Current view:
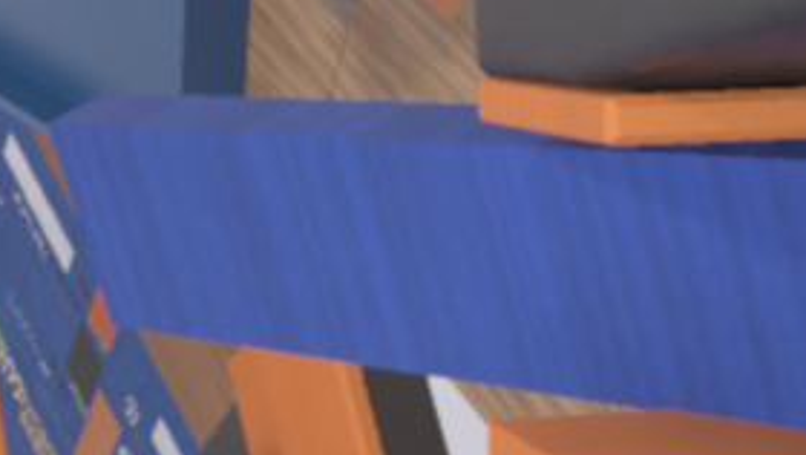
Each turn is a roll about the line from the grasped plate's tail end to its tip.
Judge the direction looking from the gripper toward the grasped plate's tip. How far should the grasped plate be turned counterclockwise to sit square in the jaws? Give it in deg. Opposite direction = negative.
-19.0
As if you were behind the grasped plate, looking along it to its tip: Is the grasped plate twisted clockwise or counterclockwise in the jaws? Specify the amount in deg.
19.0° counterclockwise
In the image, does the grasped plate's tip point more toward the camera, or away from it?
Away
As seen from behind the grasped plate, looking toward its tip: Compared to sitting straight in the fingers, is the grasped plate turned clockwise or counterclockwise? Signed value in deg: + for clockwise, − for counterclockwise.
-19.0
